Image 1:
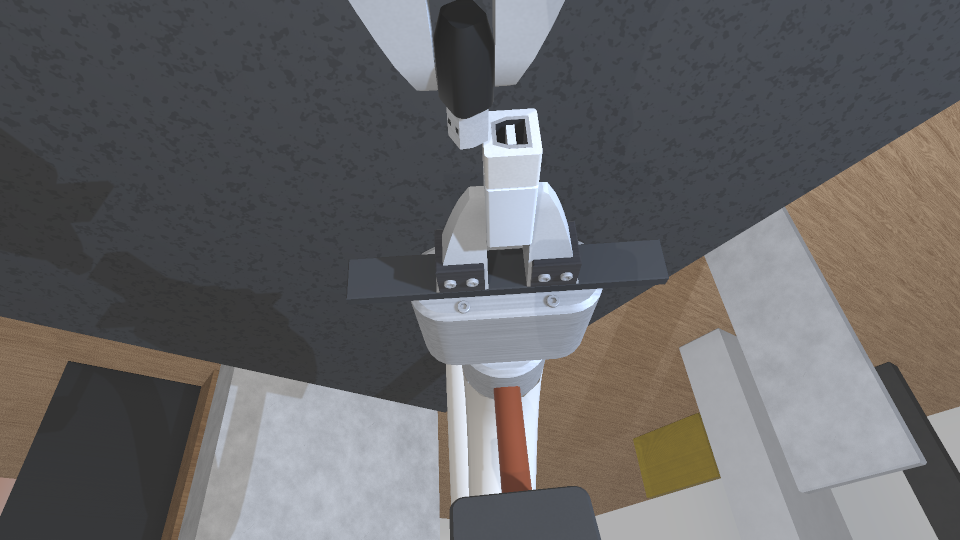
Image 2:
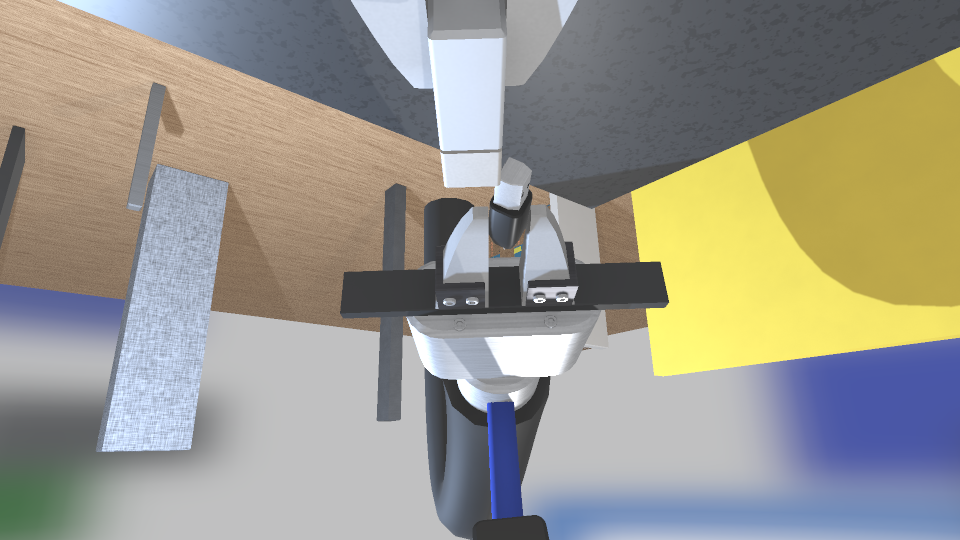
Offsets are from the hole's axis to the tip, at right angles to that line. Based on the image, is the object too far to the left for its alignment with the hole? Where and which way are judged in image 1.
Yes
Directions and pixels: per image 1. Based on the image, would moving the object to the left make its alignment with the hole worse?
Yes
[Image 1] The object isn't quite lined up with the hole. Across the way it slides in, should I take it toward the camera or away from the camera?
away
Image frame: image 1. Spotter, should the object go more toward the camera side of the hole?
No
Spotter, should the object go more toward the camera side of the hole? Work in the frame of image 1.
No
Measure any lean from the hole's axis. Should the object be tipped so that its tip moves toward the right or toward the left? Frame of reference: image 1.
Its tip should move toward the right.
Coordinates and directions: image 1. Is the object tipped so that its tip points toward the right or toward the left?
Its tip points toward the left.
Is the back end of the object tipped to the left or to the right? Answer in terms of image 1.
right
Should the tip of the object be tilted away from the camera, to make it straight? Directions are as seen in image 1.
Yes
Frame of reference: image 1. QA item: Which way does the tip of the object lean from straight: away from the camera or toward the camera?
The tip leans 1.6° toward the camera.
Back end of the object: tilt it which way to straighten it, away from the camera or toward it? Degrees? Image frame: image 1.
Toward the camera, 1.6°
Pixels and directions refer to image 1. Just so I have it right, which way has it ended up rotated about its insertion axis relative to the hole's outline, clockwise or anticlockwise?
Anticlockwise
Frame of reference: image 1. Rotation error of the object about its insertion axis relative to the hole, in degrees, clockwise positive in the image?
-29.4
